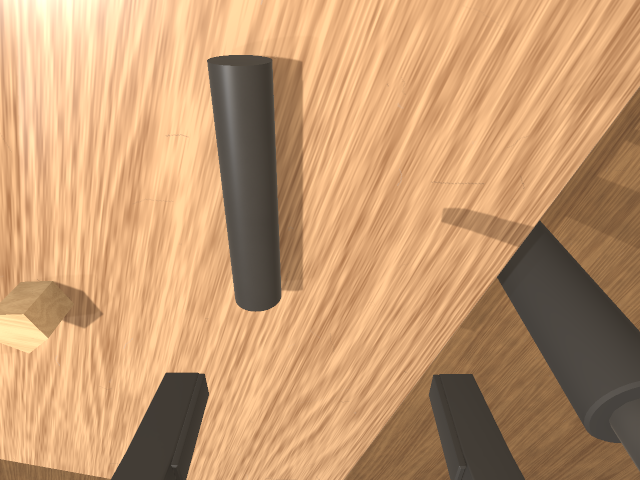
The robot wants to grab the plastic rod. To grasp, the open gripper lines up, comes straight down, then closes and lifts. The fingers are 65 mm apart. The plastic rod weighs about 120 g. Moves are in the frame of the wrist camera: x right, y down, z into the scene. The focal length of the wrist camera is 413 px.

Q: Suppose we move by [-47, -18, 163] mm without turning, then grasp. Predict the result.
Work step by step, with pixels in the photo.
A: Open fingertips: [203, 275] and [298, 275]
Their height above the table: 16 mm
Way in: clear.
The fingers overlap it by 16 mm from their tips.
Width at the pads: 32 mm
Once gripped, the pads press on it about 5° from head-on.
Weight: about 120 g
Center of mass: [250, 197], 59 mm horizontally from the middle of where it's gripped
The pads can hold that.
Answer: It's held firmly, and lifts cleanly.

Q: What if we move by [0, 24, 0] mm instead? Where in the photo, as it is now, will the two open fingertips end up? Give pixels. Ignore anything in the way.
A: [207, 466] and [430, 467]

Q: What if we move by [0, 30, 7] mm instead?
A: [213, 472] and [424, 473]

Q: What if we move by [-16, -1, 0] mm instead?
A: [154, 379] and [377, 380]

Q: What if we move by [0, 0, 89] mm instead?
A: [255, 322] and [383, 322]

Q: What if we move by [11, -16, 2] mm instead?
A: [247, 326] and [465, 327]

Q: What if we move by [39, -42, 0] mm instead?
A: [341, 240] and [564, 241]

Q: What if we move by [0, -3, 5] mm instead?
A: [211, 368] and [426, 369]
